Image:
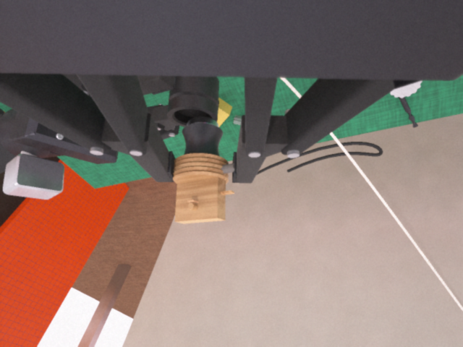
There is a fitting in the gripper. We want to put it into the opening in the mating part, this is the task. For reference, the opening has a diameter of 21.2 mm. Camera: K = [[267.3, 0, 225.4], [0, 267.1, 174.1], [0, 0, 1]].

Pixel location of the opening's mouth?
(192,118)
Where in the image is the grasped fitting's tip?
(203,124)
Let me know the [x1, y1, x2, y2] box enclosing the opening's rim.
[173, 109, 211, 125]
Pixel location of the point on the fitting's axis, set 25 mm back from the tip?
(201,163)
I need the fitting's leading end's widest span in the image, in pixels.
30
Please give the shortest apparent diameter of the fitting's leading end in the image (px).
15
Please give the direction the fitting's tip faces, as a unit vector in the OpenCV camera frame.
[0.01, -0.95, 0.32]
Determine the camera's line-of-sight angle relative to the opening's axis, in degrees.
65
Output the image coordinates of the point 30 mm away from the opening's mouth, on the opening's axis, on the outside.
(189,169)
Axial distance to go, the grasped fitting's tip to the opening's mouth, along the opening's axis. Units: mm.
1.0 mm
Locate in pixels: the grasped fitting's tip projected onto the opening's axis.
(192,120)
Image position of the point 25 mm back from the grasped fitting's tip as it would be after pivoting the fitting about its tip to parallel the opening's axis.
(200,164)
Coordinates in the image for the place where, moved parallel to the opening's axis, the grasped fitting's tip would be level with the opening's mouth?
(203,122)
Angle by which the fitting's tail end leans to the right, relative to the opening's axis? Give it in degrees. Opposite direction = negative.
1
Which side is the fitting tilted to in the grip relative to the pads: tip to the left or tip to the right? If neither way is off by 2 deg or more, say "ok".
ok
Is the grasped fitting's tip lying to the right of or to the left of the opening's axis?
Right
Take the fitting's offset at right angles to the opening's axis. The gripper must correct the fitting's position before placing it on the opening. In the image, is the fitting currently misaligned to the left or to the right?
To the right
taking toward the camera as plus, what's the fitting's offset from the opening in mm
-4.6 mm
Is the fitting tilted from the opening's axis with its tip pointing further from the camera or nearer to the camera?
Further
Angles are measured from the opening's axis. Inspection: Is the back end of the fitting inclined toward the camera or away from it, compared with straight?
The back end is inclined 5° toward the camera.
